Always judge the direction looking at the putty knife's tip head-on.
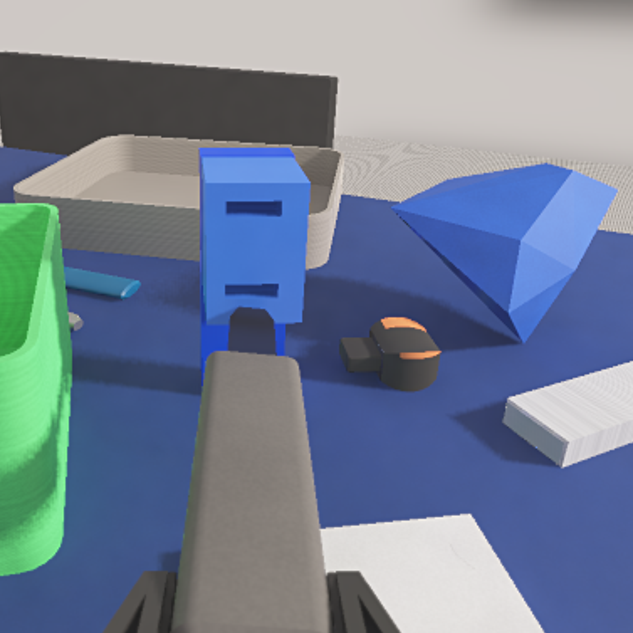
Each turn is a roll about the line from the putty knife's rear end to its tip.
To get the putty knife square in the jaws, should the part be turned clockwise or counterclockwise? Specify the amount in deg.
clockwise, 6°
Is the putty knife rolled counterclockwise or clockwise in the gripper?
counterclockwise
